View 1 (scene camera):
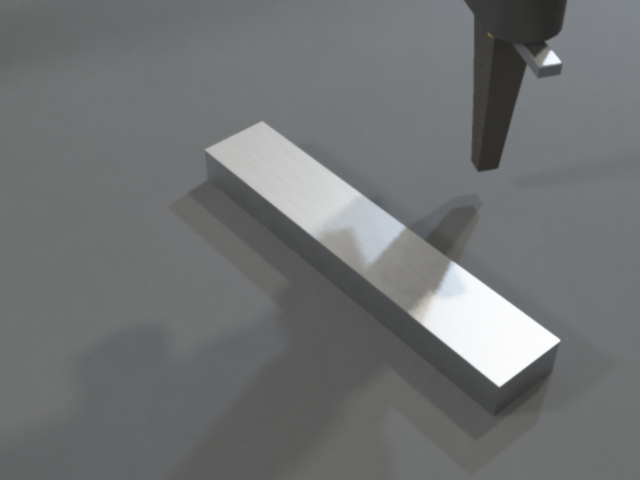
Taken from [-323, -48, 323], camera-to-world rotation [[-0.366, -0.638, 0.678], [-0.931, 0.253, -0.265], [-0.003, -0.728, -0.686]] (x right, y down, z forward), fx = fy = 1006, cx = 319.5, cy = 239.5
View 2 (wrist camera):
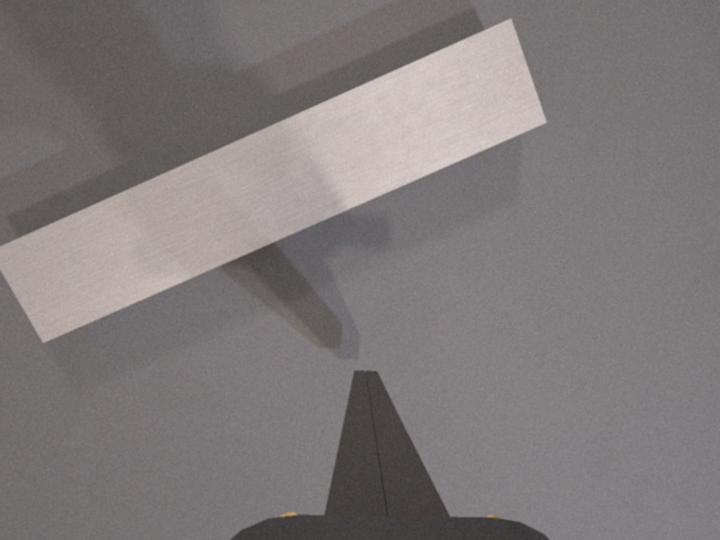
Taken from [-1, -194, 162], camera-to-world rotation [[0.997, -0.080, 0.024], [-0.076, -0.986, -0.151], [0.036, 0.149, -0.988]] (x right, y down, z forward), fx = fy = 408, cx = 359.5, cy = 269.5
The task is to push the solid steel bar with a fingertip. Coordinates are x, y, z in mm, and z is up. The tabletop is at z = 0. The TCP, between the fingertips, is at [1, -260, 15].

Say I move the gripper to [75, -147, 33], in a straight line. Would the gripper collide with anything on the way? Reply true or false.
false
